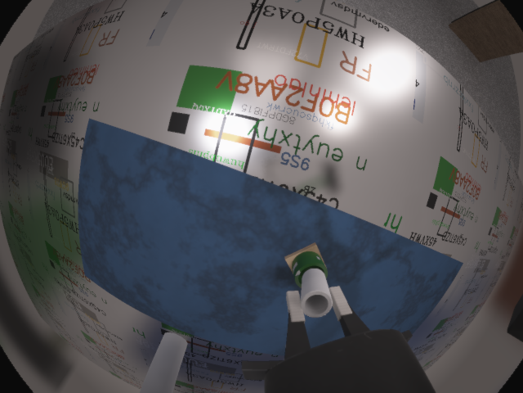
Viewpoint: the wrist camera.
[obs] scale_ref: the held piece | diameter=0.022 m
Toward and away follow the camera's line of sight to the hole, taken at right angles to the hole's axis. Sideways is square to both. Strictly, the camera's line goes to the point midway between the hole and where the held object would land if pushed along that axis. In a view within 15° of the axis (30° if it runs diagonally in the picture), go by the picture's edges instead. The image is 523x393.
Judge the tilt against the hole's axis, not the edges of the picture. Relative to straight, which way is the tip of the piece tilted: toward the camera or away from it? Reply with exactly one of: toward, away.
away
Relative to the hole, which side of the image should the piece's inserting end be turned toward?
Left
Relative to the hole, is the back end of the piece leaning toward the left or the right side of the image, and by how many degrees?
Toward the left side, 5.0 degrees
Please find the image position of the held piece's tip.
(313, 279)
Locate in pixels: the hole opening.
(311, 276)
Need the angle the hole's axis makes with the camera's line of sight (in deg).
40.2°
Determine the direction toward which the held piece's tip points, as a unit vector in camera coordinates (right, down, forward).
[0.20, 0.09, 0.98]
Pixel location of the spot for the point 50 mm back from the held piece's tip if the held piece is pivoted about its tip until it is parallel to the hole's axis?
(328, 318)
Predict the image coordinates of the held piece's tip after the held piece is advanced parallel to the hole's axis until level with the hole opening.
(311, 273)
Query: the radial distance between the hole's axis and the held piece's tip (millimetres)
4.1 mm
